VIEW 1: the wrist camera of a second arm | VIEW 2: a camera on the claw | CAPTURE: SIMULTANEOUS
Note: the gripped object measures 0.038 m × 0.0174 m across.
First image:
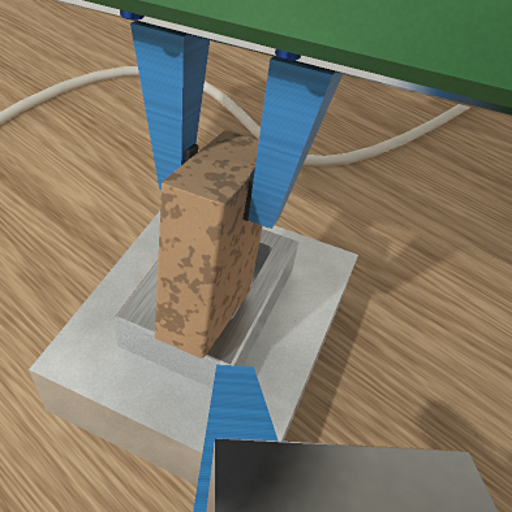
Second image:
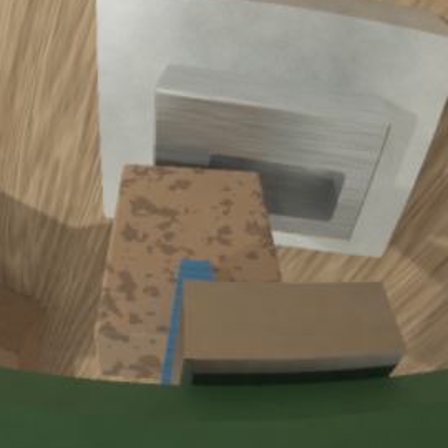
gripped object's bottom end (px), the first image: [205, 312]
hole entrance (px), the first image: [229, 272]
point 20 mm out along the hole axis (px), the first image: [233, 233]
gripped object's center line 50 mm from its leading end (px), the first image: [222, 178]
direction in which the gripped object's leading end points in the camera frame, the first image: [-0.10, 0.76, 0.64]
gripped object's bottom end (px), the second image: [189, 192]
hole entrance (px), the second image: [274, 189]
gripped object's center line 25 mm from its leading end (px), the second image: [190, 255]
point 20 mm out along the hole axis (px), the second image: [272, 236]
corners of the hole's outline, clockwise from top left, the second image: [210, 152], [347, 173], [330, 222], [204, 204]
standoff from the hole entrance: 5.3 mm
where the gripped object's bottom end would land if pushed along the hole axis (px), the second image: [192, 181]
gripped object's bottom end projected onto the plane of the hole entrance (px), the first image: [204, 321]
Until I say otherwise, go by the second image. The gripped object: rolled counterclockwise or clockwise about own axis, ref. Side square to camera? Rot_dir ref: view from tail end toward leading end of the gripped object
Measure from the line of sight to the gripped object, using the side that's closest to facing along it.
clockwise
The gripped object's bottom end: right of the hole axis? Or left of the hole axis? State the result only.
left
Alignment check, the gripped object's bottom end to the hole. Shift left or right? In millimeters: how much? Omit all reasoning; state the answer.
right, 24.2 mm
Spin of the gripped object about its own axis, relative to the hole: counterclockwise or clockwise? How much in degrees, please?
clockwise, 1°
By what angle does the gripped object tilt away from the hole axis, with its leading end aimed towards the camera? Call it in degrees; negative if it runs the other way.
-1
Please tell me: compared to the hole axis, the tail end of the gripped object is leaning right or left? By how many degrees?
right, 10°
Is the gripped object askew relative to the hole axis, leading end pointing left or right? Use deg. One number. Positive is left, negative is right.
+10
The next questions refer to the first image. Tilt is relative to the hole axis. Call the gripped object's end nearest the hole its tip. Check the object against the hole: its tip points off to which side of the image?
Left
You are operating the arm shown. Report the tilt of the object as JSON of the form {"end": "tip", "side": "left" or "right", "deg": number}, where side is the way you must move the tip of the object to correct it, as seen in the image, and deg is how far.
{"end": "tip", "side": "right", "deg": 3}
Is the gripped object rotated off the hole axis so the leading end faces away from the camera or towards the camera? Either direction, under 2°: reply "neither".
towards
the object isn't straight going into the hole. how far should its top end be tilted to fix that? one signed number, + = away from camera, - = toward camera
-9°
